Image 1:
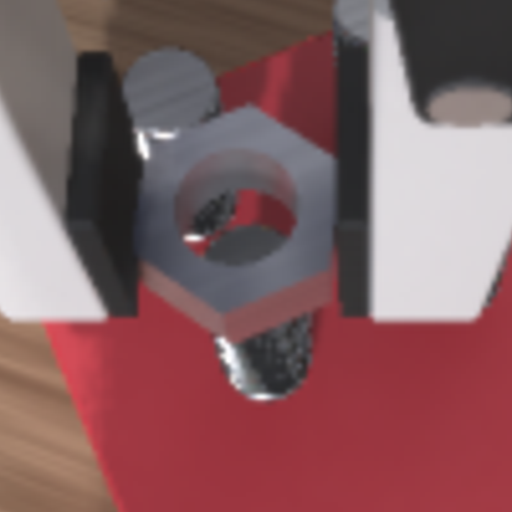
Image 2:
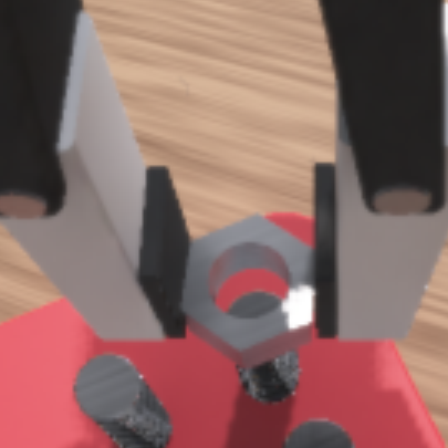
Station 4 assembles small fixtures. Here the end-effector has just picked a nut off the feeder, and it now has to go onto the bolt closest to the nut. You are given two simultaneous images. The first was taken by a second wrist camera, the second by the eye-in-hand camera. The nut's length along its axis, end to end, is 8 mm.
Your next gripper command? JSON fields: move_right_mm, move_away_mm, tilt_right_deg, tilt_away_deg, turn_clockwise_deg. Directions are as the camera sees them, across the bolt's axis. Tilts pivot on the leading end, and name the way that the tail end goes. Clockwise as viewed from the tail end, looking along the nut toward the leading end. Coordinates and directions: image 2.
{"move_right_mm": -0.1, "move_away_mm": 0.0, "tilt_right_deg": 0, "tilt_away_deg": 0, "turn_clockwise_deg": 0}
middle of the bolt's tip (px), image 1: (250, 272)
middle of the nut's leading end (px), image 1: (244, 244)
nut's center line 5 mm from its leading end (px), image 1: (239, 222)
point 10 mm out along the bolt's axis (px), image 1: (242, 231)
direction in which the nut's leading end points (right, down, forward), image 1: [0.05, 0.43, 0.90]
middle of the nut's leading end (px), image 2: (254, 304)
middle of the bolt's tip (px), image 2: (257, 322)
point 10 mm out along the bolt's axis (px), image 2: (251, 296)
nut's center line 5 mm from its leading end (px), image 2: (251, 290)
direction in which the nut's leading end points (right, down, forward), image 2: [0.05, 0.43, 0.90]
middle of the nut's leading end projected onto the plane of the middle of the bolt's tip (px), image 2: (258, 321)
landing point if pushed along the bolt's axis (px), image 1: (249, 272)

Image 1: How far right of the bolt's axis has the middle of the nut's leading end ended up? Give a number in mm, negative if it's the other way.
0
